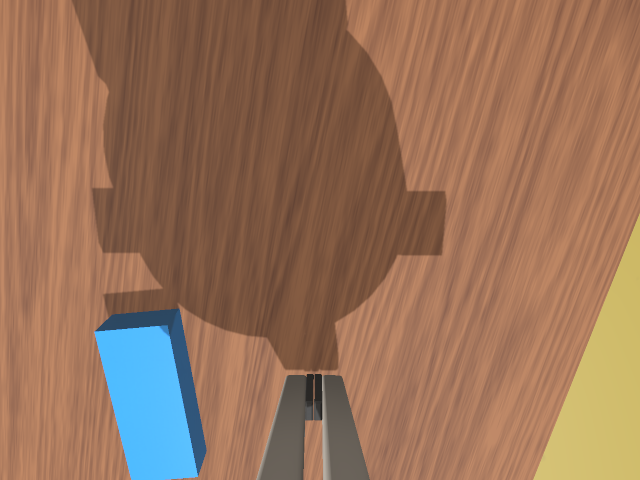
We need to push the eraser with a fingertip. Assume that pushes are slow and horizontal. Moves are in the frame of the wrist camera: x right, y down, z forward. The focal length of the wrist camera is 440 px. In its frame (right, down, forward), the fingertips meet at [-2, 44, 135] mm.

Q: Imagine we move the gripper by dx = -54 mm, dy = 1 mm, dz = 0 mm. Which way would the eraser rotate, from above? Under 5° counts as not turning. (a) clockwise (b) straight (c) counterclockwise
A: c
